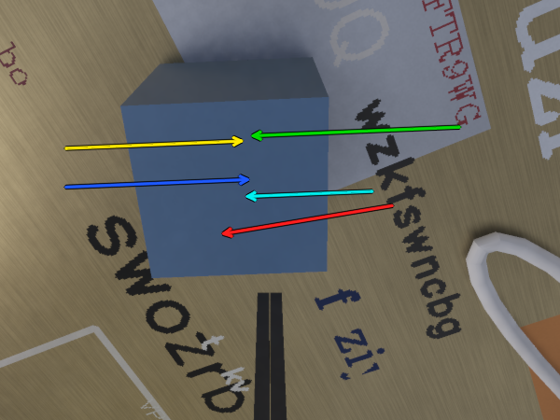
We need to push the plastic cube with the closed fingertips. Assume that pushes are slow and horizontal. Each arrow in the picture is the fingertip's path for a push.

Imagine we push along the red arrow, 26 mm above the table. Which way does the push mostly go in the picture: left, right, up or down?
left

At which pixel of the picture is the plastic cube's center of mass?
(237, 160)

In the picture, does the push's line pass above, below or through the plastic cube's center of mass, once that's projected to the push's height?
Below it

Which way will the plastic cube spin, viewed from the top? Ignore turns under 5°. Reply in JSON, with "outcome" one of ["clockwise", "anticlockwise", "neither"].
{"outcome": "clockwise"}
